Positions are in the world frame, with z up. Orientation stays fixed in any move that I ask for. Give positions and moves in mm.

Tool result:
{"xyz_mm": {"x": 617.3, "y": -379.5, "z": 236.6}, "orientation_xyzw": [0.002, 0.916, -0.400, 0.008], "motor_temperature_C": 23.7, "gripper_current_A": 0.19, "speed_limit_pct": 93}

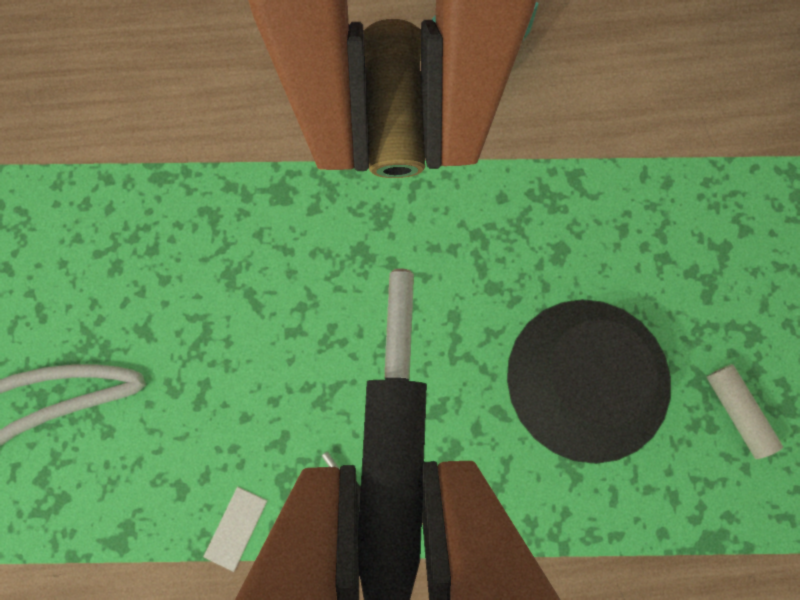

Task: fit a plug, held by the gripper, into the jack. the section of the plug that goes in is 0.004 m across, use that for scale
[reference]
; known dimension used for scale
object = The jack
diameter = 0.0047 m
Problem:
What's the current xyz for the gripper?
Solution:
{"x": 617.3, "y": -379.5, "z": 236.6}

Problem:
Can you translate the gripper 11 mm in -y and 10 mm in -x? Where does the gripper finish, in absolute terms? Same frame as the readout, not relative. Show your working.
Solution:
Now at {"x": 617.3, "y": -379.5, "z": 236.6}
Move by {"x": -10.0, "y": -11.0, "z": 0.0}
x: 617.3 - 10.0 = 607.3
y: -379.5 - 11.0 = -390.5
z: 236.6 + 0.0 = 236.6
Answer: {"x": 607.3, "y": -390.5, "z": 236.6}
